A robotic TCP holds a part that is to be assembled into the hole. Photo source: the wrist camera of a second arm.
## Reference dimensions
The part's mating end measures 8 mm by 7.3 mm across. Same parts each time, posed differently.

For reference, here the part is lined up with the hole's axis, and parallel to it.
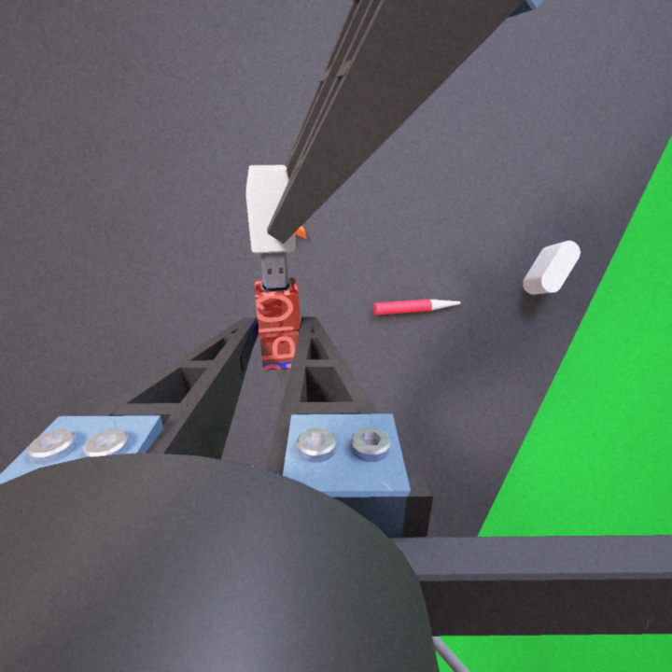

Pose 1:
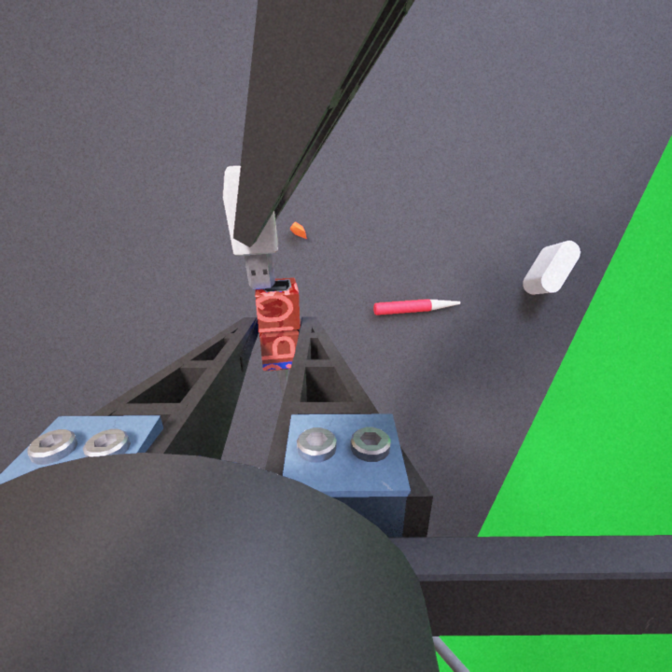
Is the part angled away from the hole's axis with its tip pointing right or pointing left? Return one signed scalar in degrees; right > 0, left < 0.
3

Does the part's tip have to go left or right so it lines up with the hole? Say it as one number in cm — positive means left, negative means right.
-0.4

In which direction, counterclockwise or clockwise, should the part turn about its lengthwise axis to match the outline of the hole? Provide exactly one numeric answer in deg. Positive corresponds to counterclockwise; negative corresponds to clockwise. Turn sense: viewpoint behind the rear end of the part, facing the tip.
3

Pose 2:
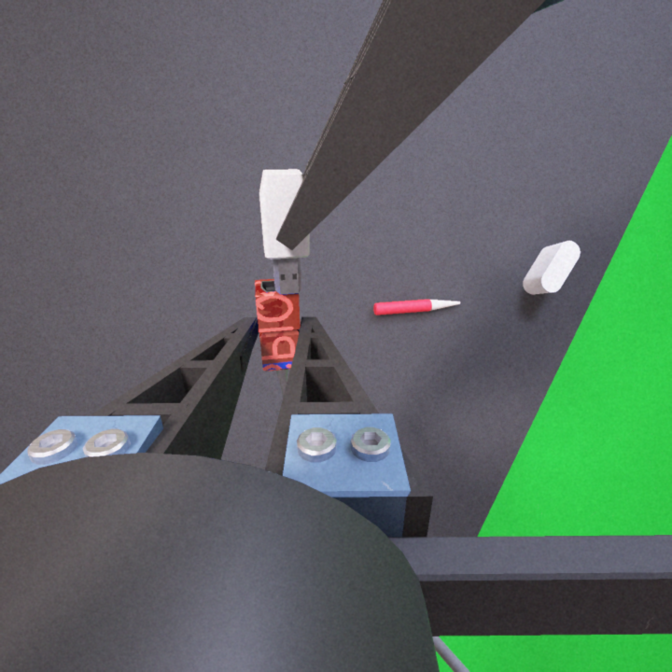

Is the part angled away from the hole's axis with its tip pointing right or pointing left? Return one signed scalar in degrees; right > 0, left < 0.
0

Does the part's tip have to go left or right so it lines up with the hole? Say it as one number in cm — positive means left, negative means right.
0.4

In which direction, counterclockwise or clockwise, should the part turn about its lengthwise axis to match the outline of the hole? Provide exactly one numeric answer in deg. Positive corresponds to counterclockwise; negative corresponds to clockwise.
-1

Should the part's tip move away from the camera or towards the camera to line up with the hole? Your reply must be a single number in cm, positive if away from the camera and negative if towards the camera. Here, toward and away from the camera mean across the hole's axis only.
0.3
